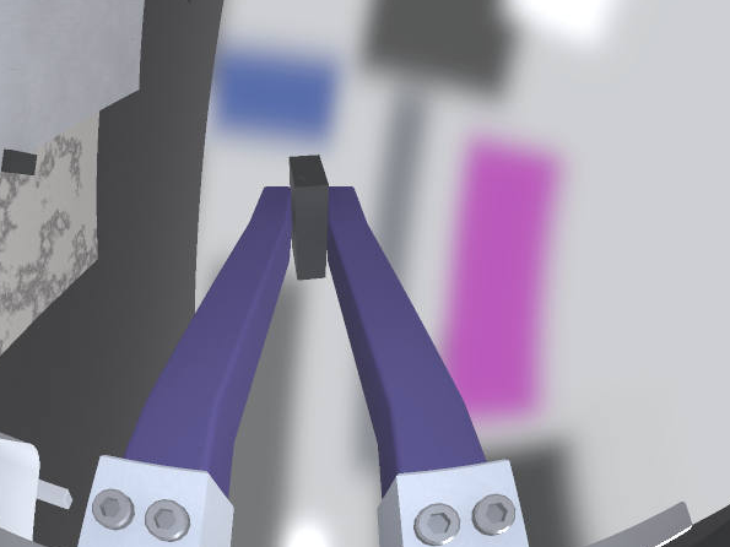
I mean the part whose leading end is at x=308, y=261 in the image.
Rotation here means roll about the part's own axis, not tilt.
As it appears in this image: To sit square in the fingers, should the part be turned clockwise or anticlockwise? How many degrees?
clockwise, 8°

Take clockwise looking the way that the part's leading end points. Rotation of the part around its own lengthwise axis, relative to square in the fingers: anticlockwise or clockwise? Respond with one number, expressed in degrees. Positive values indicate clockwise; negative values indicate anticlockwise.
-8
